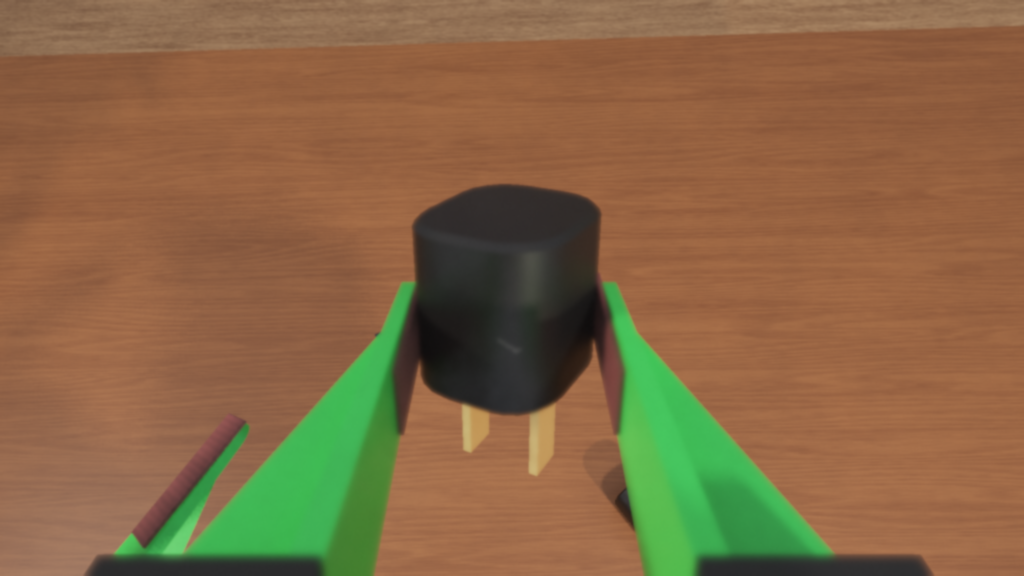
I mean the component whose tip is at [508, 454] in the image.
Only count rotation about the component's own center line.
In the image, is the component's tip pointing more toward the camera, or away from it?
Away
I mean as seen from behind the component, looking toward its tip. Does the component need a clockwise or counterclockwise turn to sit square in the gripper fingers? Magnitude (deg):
Counterclockwise, 28 degrees
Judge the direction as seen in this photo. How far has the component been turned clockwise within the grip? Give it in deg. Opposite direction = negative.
28
